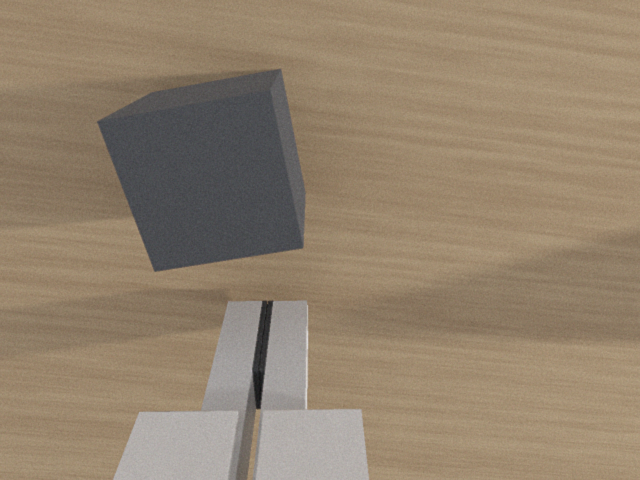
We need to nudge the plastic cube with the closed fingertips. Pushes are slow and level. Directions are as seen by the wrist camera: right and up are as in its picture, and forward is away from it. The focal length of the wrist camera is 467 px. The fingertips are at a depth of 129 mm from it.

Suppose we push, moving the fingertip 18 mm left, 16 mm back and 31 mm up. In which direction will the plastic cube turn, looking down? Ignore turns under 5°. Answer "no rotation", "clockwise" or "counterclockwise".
clockwise

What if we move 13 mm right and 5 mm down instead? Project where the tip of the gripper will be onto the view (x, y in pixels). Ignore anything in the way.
(314, 334)

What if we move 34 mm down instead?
(269, 439)
